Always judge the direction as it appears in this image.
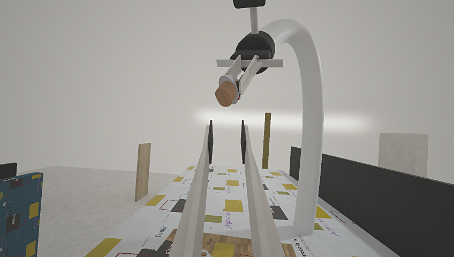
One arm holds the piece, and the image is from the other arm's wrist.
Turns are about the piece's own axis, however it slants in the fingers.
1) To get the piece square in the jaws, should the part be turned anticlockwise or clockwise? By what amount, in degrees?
Clockwise, 20.9 degrees
